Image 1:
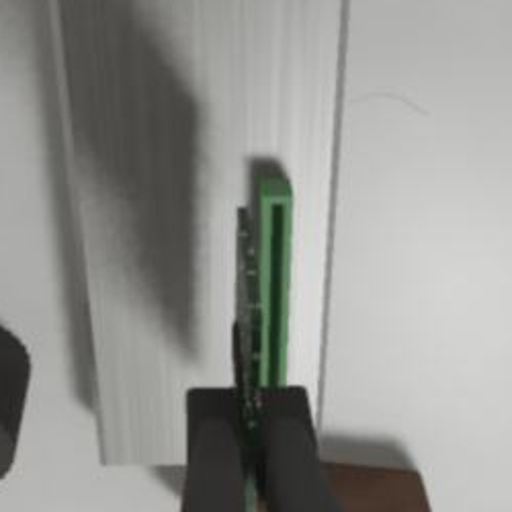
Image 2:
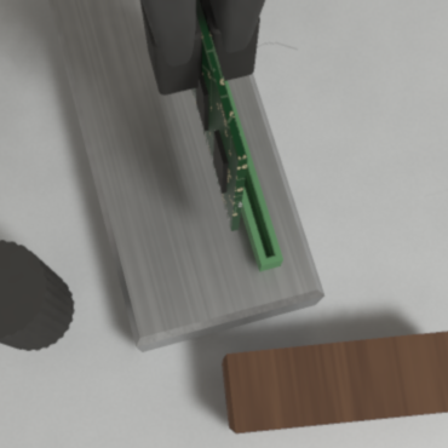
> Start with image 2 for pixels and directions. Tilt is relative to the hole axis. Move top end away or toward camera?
toward
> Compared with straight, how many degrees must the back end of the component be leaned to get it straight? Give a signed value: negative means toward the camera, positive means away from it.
-3.1°
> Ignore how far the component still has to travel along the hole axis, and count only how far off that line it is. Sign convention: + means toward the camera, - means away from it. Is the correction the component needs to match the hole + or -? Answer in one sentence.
The correction is +.
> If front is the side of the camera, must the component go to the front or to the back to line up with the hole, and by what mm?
To the front, 2.3 mm.
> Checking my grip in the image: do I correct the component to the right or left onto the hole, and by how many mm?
Right, 8.0 mm
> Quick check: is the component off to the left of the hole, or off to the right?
It's off to the left.
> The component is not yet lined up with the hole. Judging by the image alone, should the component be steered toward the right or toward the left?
Toward the right
